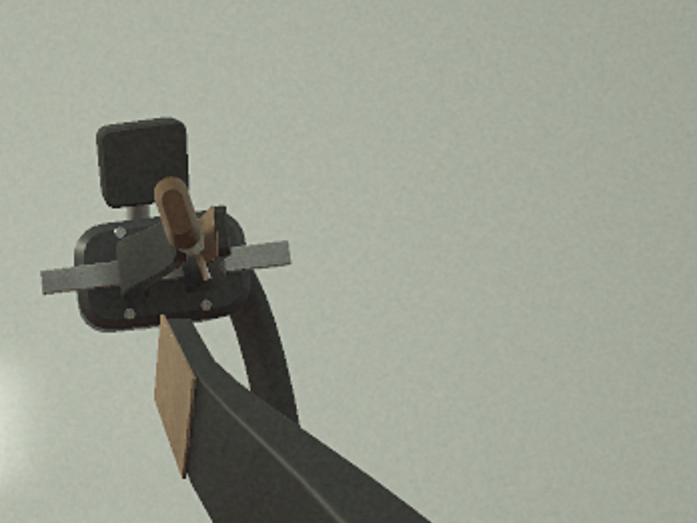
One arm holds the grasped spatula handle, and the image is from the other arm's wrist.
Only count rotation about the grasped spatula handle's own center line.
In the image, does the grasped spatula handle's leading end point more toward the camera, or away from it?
Toward
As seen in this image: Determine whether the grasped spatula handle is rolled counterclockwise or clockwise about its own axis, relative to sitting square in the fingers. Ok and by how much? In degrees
12° counterclockwise
